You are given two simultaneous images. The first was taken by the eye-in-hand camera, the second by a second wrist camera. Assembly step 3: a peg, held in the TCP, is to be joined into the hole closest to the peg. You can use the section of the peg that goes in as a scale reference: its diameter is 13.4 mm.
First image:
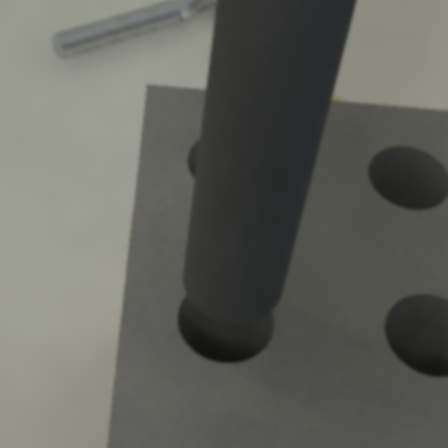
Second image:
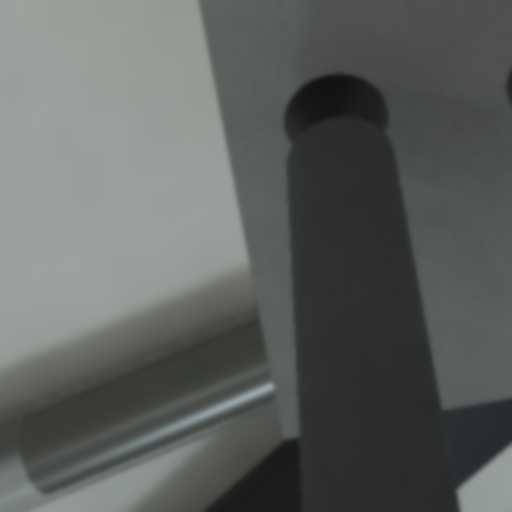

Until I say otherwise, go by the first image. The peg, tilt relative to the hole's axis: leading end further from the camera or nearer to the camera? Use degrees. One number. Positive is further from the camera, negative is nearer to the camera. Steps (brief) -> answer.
If it were straight, the peg would be seen about 35° from end-on
It's seen about 35° from end-on
Its rear end leans 35 - 35 = 0°
=> 0
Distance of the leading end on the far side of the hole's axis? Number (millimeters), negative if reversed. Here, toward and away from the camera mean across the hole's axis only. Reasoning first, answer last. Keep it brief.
The first image: leading end at x=233, y=279, hole at x=226, y=320
The second image: leading end at x=341, y=163, hole at x=336, y=119
Let g be the gap along the axis, d the offset away from the first image's camera, and s the offset to the right in the first image
s ≈ 0.0 mm
In the first image it looks 5.3 mm out along the axis: 0.55 g + 0.84 d = 5.3
In the second image it looks 5.4 mm out along the axis: 0.54 g - 0.84 d + 0.08 s = 5.4
Solving: g = 9.8 mm, d = -0.1 mm
=> -0.1
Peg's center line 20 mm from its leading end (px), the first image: x=251, y=181
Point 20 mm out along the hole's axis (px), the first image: x=241, y=232
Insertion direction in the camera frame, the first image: [-0.11, 0.69, 0.72]
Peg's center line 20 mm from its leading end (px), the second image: x=353, y=270
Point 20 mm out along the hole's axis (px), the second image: x=346, y=214
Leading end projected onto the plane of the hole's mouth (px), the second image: x=336, y=119
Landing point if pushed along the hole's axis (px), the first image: x=226, y=320
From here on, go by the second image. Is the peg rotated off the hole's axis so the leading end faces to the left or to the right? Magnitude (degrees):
0°
